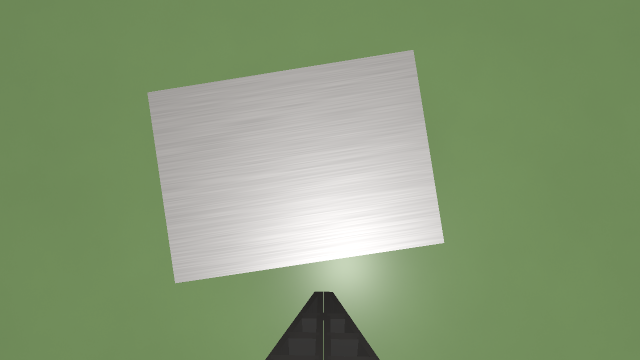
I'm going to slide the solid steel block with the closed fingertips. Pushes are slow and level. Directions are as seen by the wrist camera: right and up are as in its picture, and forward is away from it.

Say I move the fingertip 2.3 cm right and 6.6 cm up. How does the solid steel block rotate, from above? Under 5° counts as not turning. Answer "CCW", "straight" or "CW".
CCW

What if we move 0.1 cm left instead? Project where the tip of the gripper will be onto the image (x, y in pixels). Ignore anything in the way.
[321, 298]

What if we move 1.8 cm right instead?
[361, 298]
